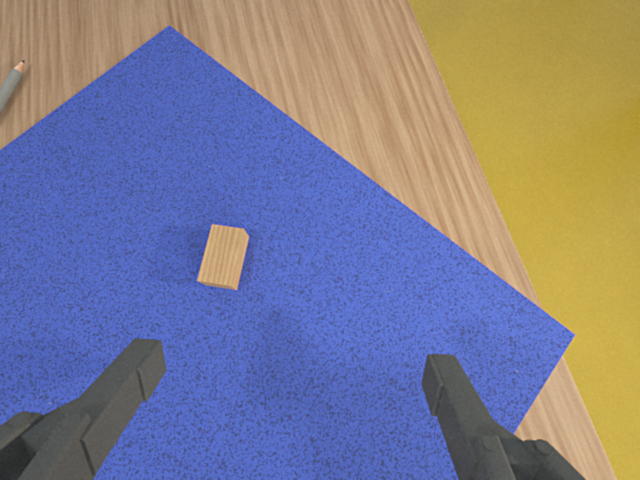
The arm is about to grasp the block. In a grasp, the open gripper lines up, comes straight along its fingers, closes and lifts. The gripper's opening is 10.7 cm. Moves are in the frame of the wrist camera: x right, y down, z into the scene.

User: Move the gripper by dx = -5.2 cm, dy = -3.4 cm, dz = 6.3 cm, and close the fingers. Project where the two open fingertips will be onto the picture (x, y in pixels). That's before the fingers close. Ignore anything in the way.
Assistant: (128, 262) and (303, 270)

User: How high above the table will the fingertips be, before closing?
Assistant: 2.9 cm

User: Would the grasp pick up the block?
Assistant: No.

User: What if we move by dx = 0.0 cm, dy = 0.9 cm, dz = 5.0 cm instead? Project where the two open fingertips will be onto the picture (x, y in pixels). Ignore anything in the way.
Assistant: (206, 340) and (395, 350)

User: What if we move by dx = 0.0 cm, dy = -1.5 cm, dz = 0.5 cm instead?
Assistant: (170, 316) and (420, 328)

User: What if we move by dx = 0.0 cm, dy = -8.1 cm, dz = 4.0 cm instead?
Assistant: (200, 177) and (399, 186)

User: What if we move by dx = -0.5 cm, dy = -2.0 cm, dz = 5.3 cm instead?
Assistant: (200, 287) and (386, 296)

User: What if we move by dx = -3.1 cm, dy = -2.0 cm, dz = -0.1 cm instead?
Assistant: (87, 308) and (347, 321)

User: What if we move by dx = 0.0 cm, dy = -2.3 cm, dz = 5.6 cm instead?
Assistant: (210, 282) and (393, 291)

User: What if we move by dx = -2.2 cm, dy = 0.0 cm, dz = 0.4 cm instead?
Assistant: (118, 351) and (369, 364)

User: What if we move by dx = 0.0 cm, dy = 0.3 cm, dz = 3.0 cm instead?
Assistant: (193, 340) and (404, 351)
